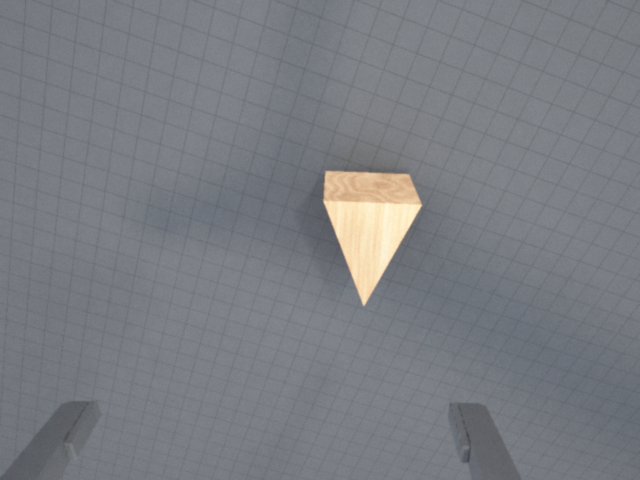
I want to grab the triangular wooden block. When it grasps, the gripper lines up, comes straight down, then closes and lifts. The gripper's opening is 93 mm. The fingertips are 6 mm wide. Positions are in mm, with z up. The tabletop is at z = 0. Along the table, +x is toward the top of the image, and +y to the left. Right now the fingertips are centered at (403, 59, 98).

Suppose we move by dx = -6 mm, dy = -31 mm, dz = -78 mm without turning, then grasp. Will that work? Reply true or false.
true

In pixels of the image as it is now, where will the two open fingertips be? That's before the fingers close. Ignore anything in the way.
(256, 281) and (482, 280)

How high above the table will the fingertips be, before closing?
20 mm
